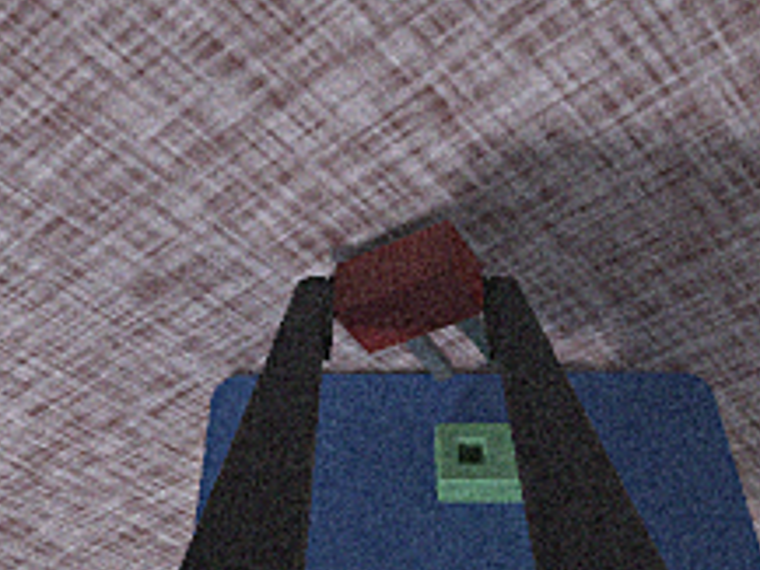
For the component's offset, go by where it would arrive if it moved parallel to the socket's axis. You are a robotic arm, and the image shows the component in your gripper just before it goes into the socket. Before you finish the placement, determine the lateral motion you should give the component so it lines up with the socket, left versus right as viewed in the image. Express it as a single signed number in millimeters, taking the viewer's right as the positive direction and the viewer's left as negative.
+8.3 mm

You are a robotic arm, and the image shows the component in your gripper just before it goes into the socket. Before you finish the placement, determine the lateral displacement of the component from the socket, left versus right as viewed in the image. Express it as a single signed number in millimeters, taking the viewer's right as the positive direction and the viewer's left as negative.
-8.3 mm

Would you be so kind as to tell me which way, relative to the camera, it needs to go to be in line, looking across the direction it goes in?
Toward the camera

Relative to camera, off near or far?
Far

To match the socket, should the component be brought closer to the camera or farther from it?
Closer

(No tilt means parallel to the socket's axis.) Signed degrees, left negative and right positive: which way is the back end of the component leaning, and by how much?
-29°

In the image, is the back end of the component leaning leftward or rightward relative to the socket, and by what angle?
Leftward, 29°

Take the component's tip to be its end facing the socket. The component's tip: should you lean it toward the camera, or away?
toward

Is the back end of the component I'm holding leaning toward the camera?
Yes.

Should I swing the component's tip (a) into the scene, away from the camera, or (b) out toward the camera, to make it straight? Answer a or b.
b
